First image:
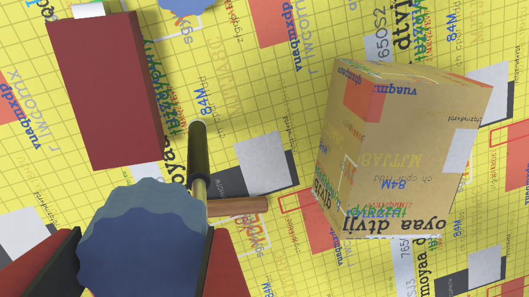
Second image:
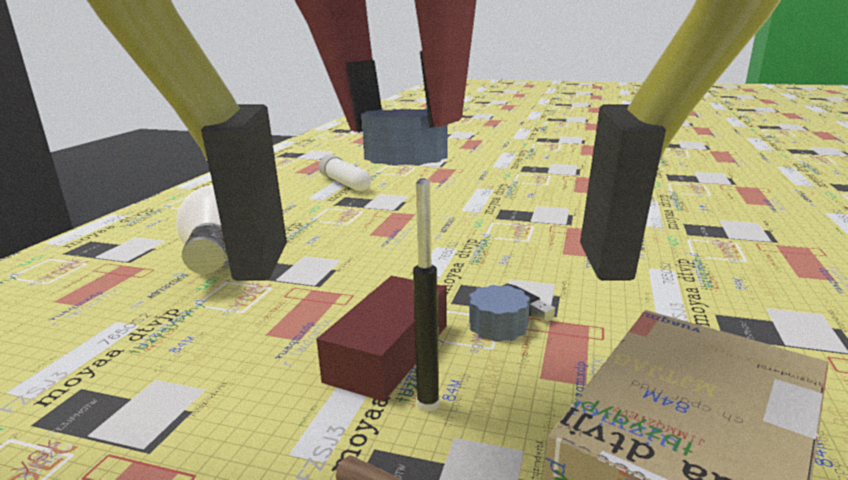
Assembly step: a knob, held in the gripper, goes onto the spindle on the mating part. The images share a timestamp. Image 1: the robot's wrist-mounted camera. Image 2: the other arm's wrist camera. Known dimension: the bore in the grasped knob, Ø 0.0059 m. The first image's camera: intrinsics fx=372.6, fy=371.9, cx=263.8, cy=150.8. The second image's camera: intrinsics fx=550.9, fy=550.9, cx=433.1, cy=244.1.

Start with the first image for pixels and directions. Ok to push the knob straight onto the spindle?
No. Tilt the knob's tail end 2° right and 3° farther from the camera, pivoting on its leading end. Shift the knob 14.0 mm right and 6.6 mm farther from the camera. Then push it straight on.
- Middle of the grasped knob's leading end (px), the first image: (154, 228)
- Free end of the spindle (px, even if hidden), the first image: (200, 237)
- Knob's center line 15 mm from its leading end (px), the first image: (146, 259)
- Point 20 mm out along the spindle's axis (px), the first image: (201, 281)
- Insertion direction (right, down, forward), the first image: [-0.17, -0.40, 0.90]
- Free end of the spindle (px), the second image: (422, 179)
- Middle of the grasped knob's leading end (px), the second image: (405, 157)
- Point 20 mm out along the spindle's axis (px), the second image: (421, 125)
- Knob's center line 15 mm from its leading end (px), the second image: (405, 119)
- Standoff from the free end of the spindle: 4.8 mm
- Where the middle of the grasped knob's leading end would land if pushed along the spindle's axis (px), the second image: (406, 169)
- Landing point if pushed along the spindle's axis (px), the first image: (155, 219)

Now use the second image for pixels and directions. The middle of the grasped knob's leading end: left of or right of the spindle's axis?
Left

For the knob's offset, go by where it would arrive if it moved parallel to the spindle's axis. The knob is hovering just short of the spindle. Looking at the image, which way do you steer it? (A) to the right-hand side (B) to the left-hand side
A
